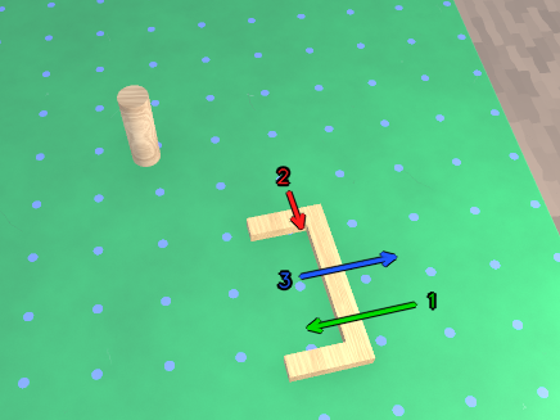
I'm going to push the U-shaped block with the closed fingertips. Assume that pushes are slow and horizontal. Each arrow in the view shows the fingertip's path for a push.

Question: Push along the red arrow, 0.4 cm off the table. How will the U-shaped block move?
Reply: It slides along with almost no turn.
